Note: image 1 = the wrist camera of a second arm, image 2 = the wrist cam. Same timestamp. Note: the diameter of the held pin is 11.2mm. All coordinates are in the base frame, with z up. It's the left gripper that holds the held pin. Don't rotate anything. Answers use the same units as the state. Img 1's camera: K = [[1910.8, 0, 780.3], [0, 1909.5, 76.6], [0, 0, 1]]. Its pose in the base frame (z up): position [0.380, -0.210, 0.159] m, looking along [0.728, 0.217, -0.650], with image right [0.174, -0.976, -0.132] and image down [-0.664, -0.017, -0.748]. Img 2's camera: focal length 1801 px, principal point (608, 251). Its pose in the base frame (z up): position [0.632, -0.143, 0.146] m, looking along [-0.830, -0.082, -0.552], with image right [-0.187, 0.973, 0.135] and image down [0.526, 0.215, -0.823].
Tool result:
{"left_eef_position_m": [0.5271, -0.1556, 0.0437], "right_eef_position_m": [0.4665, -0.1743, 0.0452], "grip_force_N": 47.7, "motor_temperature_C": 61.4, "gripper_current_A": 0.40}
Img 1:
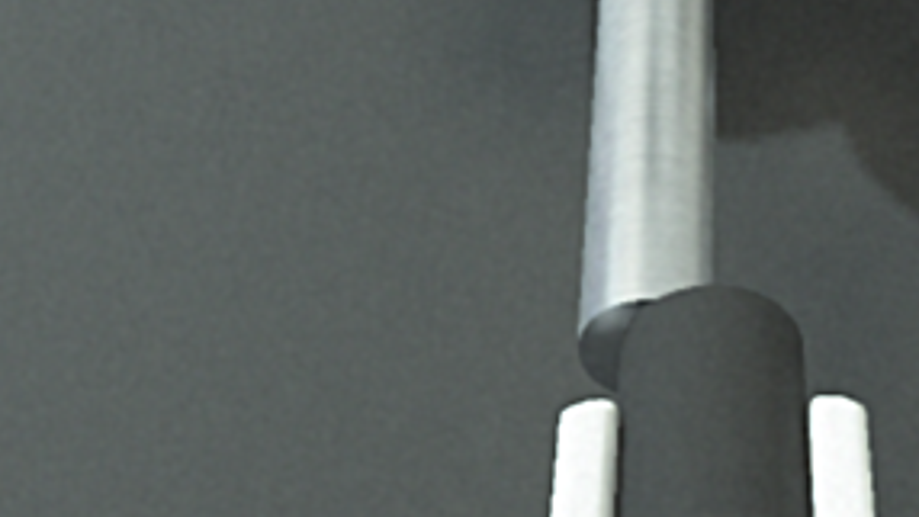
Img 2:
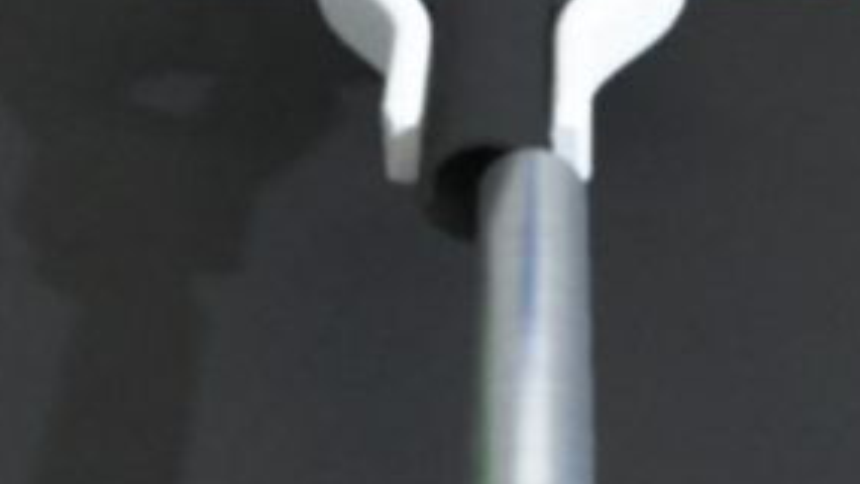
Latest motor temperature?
61.4 C
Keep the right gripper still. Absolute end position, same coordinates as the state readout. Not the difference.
[0.4665, -0.1743, 0.0452]
